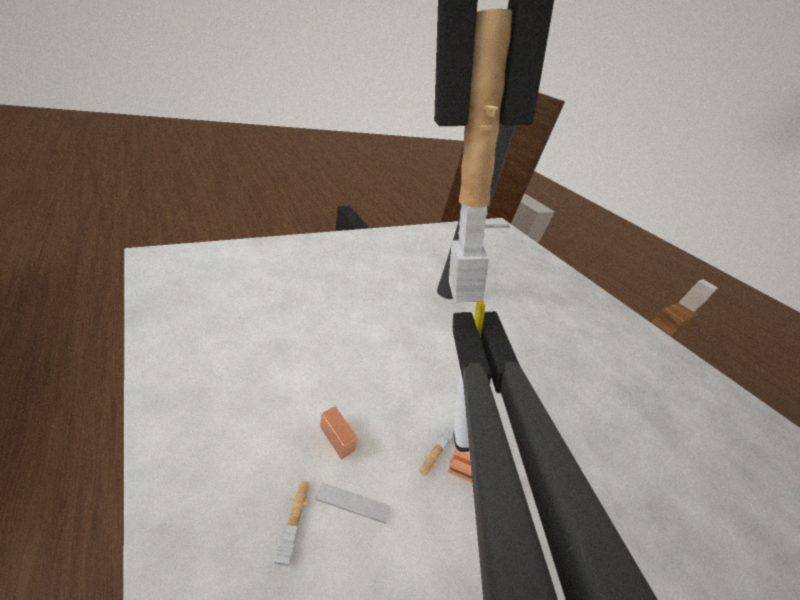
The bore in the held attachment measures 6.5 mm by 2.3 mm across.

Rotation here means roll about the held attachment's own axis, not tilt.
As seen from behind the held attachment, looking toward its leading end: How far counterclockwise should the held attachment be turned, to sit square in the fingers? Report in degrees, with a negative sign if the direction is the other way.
0
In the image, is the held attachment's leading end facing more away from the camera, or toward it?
Away
